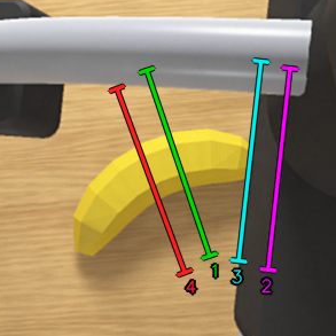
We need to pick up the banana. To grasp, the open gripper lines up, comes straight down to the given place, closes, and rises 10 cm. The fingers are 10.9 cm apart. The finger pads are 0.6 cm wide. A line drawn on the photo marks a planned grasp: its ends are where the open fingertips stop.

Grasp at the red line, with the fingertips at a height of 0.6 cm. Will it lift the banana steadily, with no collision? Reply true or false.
true
